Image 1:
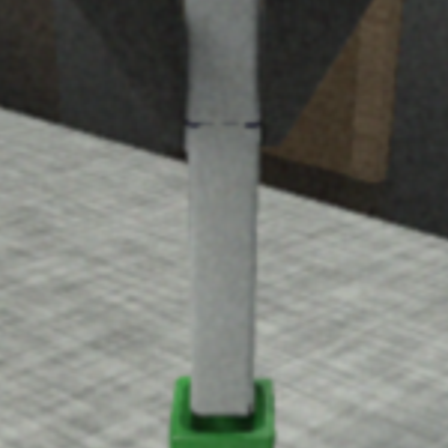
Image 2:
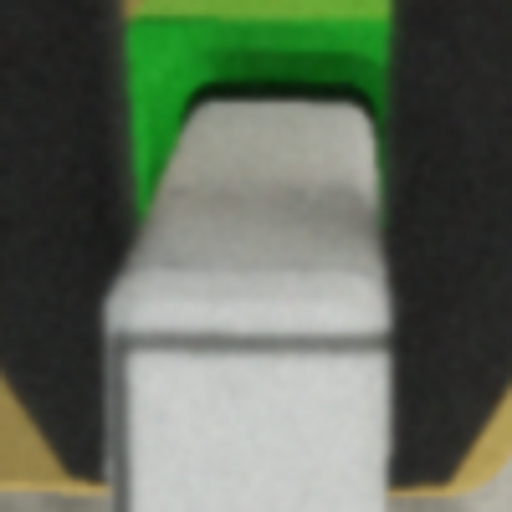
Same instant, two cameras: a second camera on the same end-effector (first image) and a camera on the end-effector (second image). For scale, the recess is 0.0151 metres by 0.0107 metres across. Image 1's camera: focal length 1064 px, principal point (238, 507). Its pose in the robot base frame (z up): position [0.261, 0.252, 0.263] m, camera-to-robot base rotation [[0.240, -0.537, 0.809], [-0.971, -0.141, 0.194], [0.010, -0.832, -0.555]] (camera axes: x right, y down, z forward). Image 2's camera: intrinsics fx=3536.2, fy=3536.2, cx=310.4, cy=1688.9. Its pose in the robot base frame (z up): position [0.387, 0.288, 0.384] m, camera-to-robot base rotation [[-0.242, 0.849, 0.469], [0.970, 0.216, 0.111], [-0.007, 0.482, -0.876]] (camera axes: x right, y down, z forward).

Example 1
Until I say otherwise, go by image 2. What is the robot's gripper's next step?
It's lined up and straight, so guide it straight in.

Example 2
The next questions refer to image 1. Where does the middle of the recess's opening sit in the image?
(223, 405)

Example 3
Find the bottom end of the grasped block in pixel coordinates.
(223, 397)

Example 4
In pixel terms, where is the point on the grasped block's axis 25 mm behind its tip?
(223, 249)

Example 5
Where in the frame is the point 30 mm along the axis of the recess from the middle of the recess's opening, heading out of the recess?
(223, 226)

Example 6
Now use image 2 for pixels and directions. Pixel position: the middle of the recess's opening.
(278, 237)

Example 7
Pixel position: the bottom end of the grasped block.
(278, 247)

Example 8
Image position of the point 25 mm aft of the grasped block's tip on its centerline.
(269, 310)

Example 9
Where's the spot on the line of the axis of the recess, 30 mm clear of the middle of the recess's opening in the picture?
(268, 316)

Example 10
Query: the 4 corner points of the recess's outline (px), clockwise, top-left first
(177, 81), (381, 84), (375, 386), (179, 384)

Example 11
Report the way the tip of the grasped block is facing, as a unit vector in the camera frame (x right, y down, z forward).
[0.01, -0.48, 0.88]

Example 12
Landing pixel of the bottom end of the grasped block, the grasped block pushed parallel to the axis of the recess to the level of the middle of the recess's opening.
(278, 244)

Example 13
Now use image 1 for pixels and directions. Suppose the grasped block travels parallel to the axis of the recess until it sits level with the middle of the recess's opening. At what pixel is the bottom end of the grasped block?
(223, 404)
